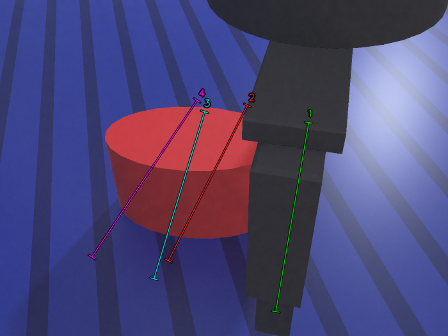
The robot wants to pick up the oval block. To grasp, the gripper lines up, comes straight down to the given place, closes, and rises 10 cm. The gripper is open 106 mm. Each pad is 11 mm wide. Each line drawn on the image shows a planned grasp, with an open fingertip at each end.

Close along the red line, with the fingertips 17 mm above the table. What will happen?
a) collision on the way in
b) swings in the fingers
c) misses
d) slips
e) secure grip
e
